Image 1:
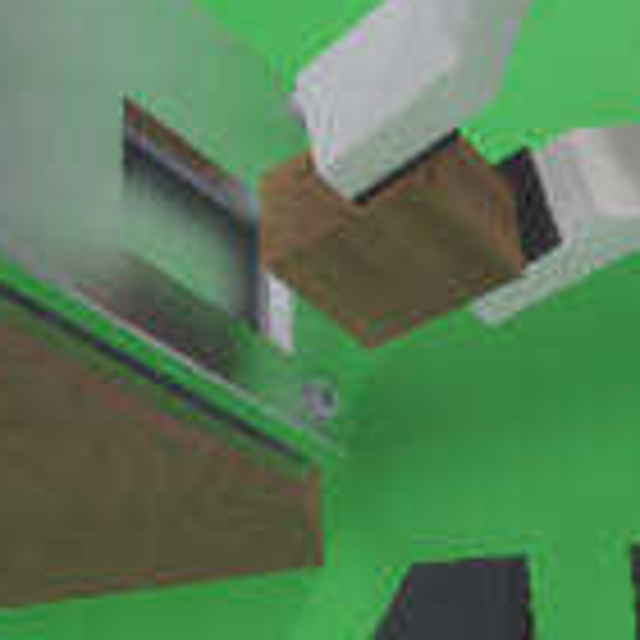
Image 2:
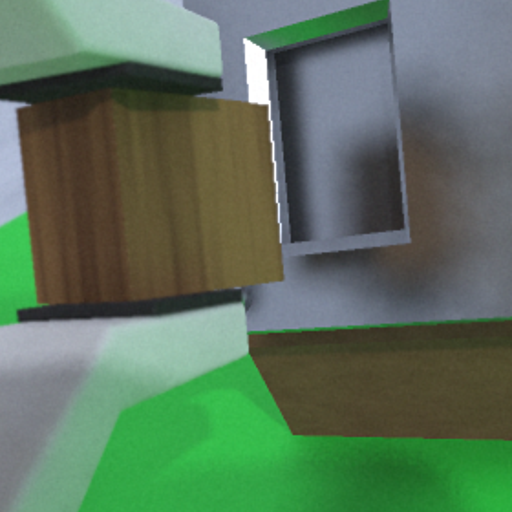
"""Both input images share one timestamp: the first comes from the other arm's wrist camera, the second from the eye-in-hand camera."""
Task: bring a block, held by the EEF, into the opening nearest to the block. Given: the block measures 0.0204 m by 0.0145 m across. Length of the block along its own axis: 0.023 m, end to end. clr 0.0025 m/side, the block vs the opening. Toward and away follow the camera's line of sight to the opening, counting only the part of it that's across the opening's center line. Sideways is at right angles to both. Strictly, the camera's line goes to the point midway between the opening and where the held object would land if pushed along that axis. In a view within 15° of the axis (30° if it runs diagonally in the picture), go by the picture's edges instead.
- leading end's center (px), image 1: (315, 264)
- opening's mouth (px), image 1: (209, 227)
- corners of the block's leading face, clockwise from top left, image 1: (259, 174), (362, 262), (369, 351), (261, 267)
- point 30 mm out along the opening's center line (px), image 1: (404, 115)
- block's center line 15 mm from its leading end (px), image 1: (416, 212)
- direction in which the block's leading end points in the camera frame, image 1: [-0.86, 0.37, 0.35]
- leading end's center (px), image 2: (230, 198)
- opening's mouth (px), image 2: (323, 135)
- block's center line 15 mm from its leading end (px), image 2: (133, 200)
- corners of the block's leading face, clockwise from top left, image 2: (178, 120), (268, 103), (284, 280), (194, 285)
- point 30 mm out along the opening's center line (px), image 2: (134, 111)
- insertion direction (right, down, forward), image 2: [0.55, -0.07, 0.84]
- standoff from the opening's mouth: 10 mm
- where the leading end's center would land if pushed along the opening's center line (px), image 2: (285, 200)
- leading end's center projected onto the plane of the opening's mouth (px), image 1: (251, 299)
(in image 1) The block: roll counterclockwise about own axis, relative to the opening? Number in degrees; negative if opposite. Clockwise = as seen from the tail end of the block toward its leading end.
-2
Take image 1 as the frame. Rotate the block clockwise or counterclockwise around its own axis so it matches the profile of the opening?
counterclockwise
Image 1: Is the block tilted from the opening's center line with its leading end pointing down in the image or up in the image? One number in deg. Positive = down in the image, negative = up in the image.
-1
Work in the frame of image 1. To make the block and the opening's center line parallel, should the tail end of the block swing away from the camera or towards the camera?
towards
